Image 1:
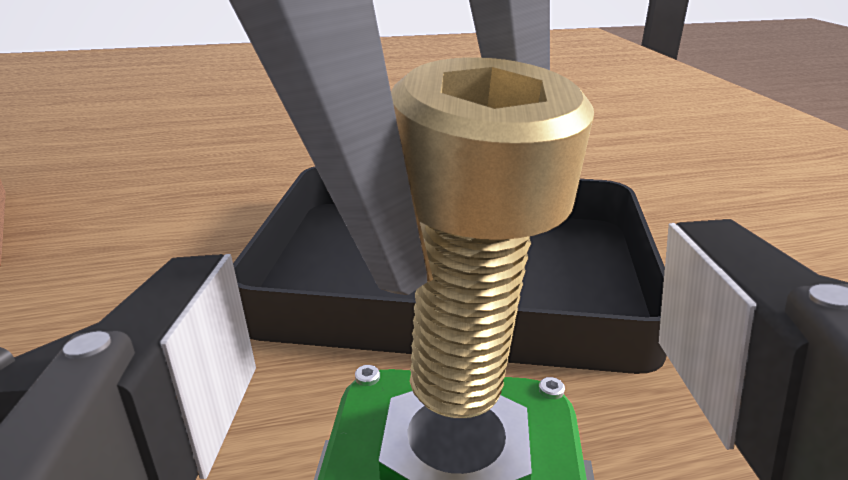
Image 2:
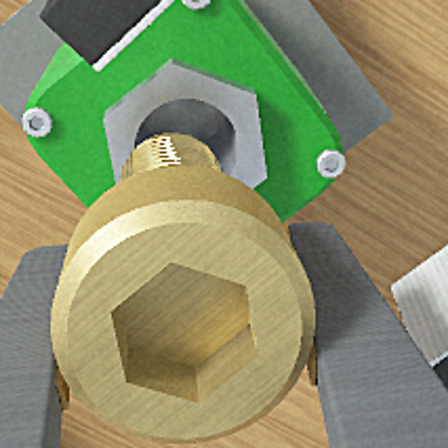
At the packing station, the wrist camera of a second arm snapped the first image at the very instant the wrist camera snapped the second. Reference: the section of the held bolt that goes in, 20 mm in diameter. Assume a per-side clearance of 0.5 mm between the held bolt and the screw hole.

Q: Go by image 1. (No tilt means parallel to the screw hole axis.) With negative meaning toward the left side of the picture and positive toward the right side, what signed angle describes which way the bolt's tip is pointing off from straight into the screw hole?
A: -3°

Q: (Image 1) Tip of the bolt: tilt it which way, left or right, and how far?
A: 3° to the right

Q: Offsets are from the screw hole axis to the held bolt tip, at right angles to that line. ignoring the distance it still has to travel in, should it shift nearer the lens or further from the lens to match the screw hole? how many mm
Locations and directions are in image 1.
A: nearer the lens, 4.4 mm

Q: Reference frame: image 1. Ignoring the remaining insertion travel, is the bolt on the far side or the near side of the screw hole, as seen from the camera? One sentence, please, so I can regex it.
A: It is on the far side.

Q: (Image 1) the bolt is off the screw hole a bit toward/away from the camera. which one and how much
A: away, 4.4 mm

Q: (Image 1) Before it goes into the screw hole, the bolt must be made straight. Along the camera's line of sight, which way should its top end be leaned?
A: Away from the camera

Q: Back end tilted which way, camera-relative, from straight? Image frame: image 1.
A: Toward the camera.
